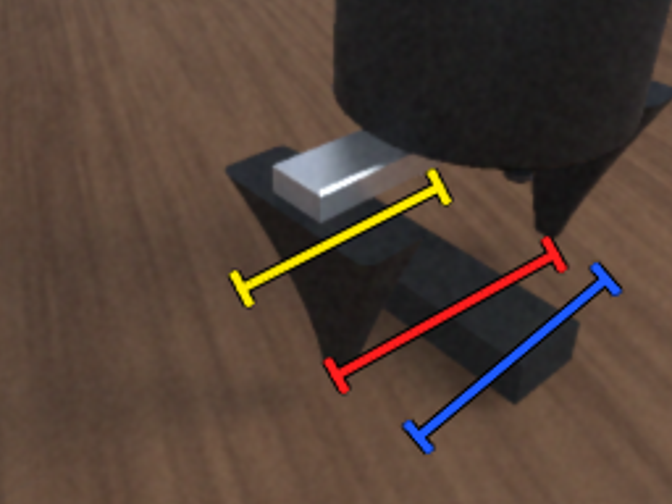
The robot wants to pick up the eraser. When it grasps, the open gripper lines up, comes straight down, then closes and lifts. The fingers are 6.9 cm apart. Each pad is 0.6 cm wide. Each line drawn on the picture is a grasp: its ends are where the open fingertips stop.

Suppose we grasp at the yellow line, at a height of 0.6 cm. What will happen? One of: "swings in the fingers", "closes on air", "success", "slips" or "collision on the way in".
closes on air
